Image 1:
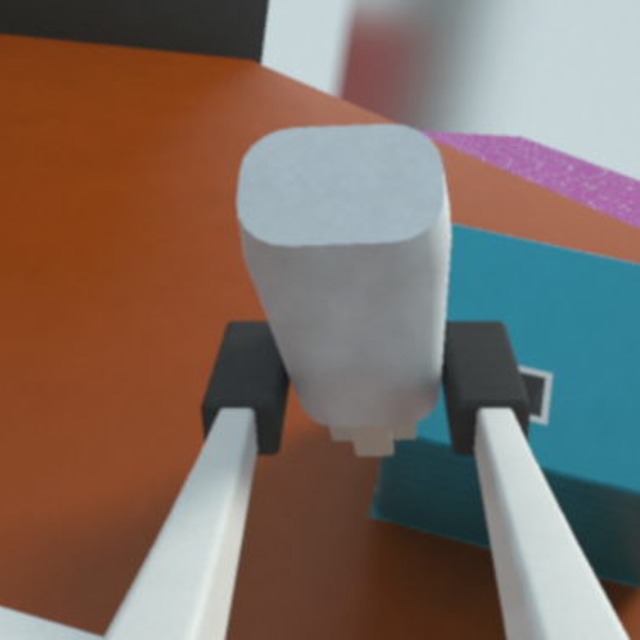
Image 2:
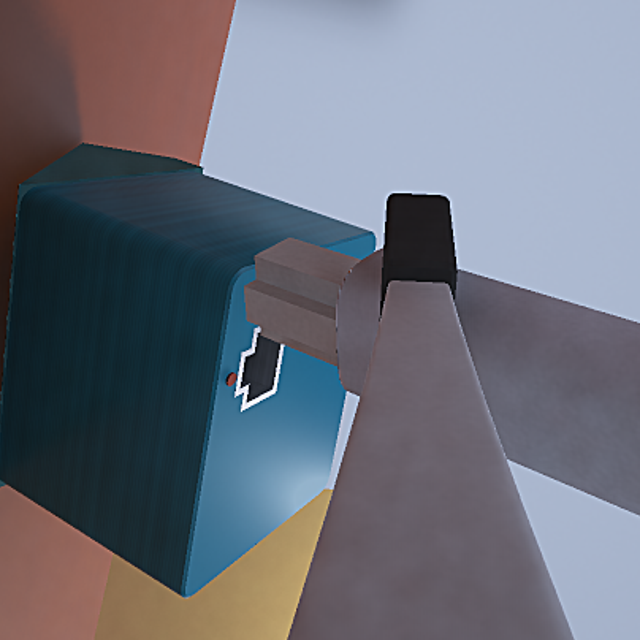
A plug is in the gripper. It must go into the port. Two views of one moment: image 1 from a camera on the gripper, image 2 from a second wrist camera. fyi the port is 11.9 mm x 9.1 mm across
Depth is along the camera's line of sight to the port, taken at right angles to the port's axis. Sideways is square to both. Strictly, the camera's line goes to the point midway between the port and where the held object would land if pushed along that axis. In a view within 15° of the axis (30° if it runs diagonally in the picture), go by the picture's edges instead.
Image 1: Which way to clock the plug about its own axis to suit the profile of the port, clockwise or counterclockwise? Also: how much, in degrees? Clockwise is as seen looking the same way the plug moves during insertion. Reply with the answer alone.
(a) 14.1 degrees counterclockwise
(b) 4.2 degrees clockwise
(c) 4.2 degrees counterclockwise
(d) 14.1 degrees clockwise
d
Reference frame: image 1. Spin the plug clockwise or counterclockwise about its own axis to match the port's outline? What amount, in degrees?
clockwise, 14.1 degrees
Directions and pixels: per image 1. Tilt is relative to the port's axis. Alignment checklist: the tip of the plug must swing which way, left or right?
left
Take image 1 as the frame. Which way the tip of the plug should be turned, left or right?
It should be turned to the left.
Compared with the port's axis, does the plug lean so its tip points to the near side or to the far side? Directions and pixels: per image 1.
far side
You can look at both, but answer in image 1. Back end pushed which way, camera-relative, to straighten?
Away from the camera.
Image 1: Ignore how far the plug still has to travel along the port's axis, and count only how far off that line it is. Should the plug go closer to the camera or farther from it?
Farther
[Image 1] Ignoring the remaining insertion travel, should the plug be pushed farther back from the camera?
Yes.
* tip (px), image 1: (374, 417)
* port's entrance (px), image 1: (505, 388)
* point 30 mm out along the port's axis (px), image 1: (549, 285)
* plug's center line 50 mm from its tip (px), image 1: (346, 228)
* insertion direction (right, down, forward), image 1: [-0.03, 0.59, 0.81]
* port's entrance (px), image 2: (265, 361)
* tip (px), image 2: (273, 285)
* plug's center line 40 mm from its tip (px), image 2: (559, 388)
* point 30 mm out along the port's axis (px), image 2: (435, 438)
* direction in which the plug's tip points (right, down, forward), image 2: [-0.84, -0.22, 0.50]
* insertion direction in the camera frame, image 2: [-0.87, -0.28, 0.40]
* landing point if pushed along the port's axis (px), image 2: (225, 266)
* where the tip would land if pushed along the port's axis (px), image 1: (372, 439)
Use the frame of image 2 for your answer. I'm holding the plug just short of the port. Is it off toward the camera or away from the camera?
It's off toward the camera.
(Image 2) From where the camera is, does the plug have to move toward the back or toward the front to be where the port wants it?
back
